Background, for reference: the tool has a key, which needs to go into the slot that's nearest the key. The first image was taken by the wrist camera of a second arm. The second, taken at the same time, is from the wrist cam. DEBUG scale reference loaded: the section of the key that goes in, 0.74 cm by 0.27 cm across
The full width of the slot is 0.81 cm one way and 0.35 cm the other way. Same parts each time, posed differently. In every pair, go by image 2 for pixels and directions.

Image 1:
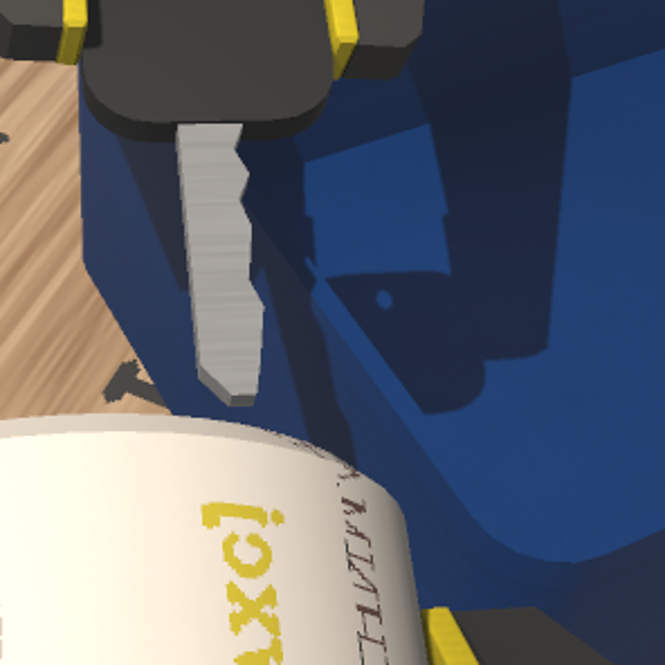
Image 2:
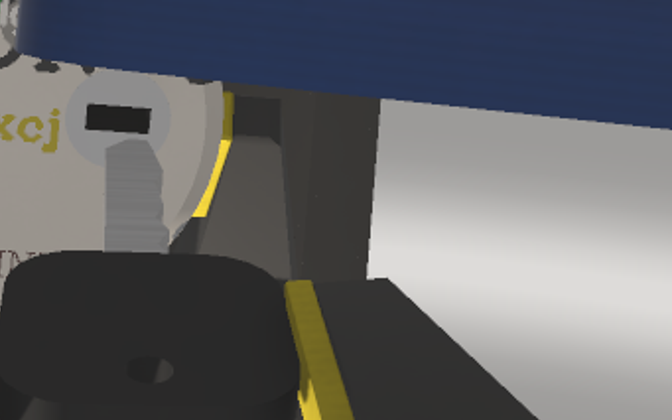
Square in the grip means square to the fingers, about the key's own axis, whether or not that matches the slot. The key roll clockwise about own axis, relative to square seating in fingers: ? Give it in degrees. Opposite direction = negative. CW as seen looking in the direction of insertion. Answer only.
7
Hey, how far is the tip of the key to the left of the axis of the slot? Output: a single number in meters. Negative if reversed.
-0.0021
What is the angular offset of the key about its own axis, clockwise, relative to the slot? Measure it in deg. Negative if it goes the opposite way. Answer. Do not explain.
-2
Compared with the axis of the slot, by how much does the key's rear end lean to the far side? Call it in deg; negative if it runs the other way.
1
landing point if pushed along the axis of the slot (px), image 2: (134, 111)
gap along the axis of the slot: 0.0128 m

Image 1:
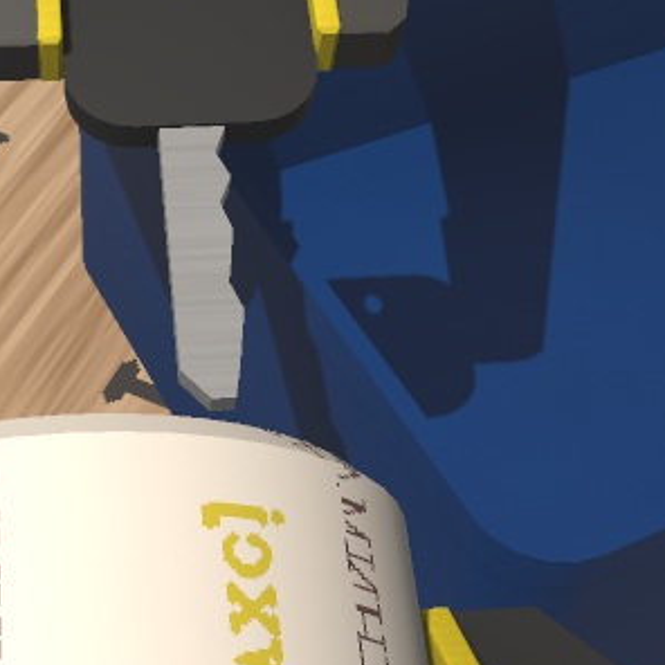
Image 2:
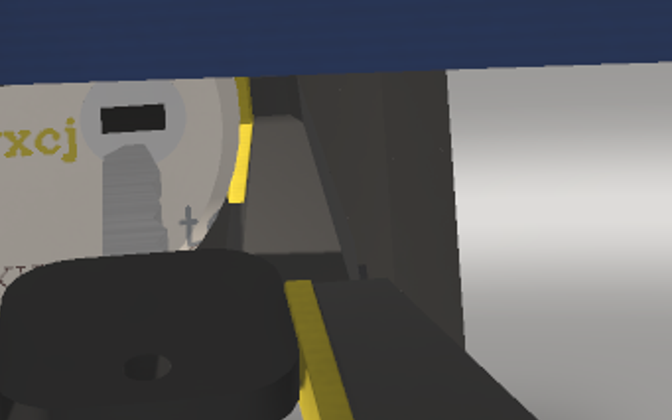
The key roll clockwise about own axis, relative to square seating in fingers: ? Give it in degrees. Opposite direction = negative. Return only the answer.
0
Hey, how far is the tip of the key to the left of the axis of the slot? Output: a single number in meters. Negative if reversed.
0.0000
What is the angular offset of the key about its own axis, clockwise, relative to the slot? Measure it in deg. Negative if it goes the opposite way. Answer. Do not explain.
0
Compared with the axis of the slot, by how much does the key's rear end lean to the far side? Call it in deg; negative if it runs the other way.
0
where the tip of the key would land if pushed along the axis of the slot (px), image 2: (133, 118)
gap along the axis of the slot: 0.0120 m

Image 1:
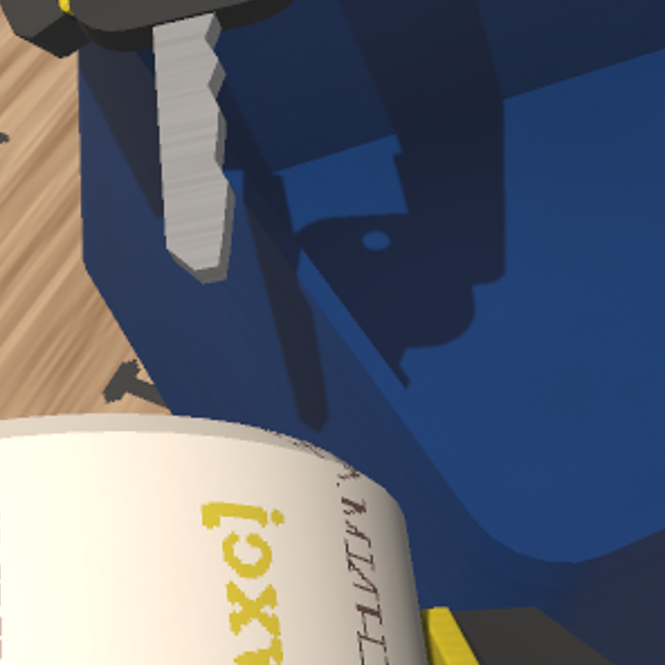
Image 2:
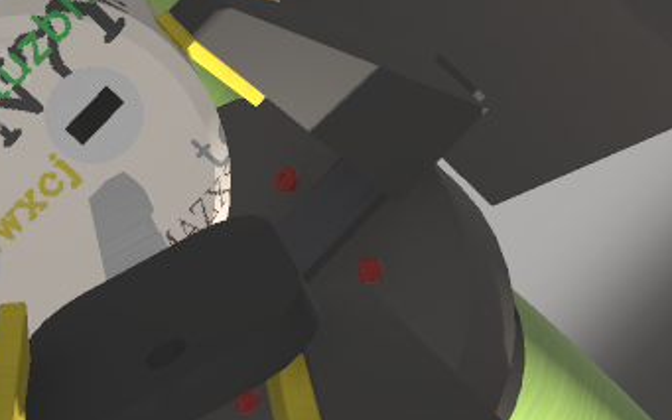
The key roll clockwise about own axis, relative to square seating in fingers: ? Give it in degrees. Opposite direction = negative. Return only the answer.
-23
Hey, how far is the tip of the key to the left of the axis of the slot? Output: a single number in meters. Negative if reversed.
-0.0010
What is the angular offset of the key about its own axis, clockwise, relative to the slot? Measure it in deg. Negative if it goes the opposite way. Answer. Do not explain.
19
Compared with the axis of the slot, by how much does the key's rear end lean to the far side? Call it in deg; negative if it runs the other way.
-1
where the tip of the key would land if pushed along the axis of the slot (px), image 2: (104, 126)
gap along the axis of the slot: 0.0242 m
